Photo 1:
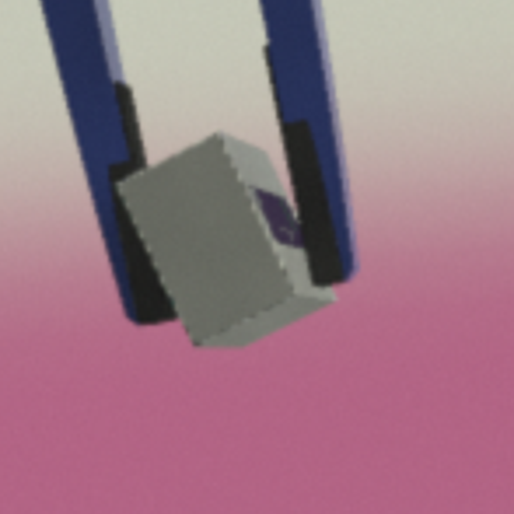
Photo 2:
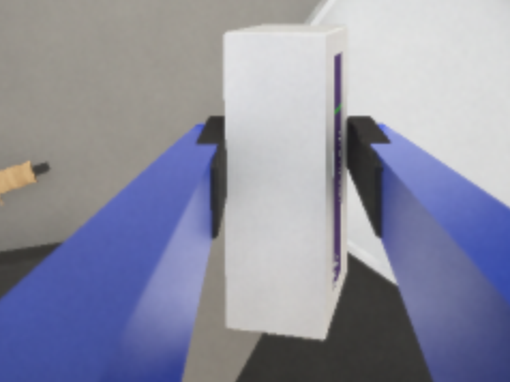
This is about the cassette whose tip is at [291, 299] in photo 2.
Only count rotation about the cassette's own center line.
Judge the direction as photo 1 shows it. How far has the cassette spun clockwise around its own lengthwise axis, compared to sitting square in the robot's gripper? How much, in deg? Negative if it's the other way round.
-14
